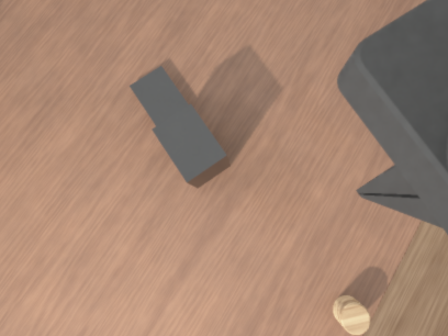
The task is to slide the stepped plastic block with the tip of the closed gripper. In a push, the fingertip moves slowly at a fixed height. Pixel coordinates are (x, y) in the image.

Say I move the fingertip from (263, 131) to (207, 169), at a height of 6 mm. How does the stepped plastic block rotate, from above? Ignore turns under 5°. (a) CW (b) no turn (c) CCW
a
